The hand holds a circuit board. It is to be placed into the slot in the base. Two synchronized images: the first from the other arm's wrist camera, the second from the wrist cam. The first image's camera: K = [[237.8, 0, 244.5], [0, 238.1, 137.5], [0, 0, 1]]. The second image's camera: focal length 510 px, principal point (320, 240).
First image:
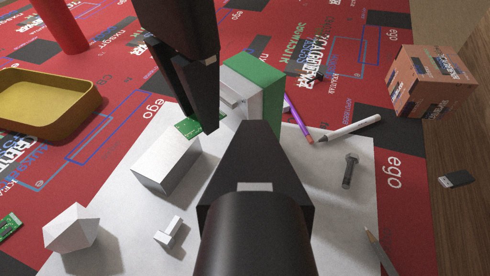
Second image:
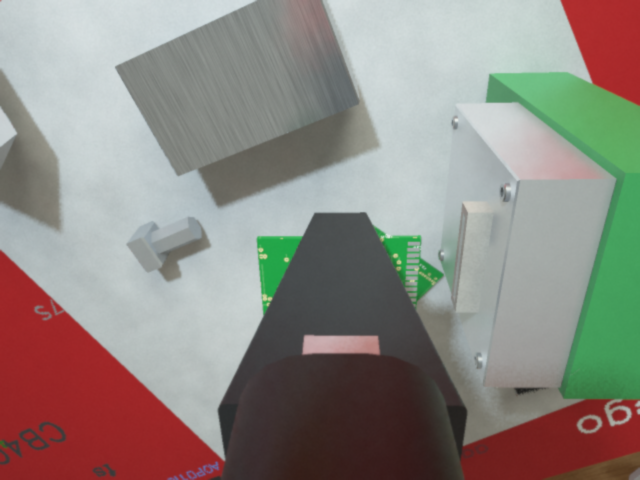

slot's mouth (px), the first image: (222, 99)
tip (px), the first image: (219, 109)
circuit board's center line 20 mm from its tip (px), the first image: (204, 118)
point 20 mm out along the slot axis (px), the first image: (208, 108)
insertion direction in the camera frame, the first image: [0.74, -0.54, 0.40]
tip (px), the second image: (418, 277)
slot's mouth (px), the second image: (458, 258)
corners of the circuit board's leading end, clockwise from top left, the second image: (421, 235), (421, 237), (416, 316), (415, 313)
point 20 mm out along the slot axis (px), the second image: (391, 259)
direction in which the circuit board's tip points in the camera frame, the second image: [1.00, -0.01, -0.04]
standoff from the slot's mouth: 11.2 mm
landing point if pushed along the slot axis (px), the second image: (455, 277)
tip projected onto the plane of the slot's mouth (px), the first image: (226, 104)
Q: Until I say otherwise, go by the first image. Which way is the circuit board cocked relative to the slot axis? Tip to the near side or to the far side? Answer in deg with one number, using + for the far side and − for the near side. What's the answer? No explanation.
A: 0
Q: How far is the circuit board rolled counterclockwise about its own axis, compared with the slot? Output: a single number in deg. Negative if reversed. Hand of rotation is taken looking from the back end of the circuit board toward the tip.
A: 2
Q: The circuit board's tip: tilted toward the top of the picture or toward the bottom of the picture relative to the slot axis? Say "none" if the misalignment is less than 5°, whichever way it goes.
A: none
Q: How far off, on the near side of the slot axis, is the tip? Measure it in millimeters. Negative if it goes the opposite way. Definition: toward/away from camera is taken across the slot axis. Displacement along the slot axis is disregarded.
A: 4.0
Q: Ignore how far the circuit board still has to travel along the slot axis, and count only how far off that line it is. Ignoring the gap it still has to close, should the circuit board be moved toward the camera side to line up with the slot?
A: No
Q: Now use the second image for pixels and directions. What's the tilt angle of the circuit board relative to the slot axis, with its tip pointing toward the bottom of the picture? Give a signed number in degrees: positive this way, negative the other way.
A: 0
